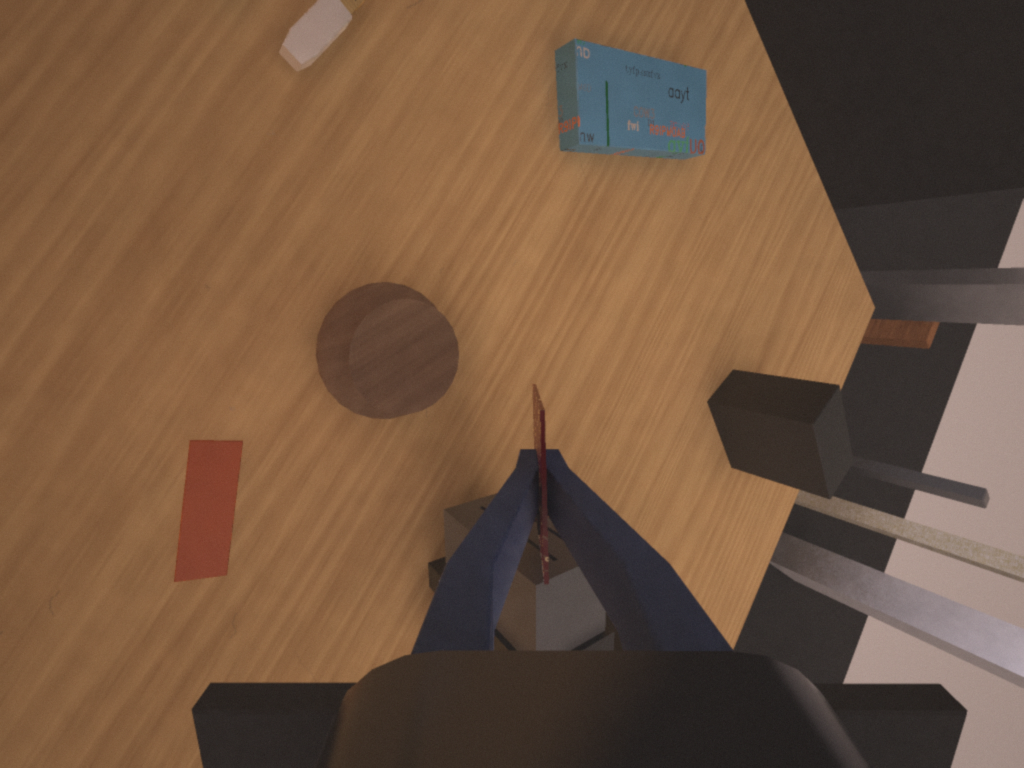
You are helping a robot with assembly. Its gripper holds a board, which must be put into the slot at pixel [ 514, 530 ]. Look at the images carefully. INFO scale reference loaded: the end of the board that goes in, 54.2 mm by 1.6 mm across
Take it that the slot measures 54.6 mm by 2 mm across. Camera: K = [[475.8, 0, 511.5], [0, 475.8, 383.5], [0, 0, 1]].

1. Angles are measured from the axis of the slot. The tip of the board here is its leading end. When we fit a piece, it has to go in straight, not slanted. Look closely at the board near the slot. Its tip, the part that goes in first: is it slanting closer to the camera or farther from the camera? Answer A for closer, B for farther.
A
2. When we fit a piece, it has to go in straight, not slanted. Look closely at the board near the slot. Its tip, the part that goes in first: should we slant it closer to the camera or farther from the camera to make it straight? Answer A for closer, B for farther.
B
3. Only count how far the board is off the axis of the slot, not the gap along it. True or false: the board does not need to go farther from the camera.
False
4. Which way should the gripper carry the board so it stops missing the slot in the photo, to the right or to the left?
It should carry it to the left.
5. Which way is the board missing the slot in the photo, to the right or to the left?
It's missing it to the right.
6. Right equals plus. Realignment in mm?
-11.0 mm
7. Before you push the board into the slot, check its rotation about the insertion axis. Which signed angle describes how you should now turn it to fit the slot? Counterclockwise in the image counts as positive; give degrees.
+35°
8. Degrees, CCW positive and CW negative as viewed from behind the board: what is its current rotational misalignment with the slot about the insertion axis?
-35°
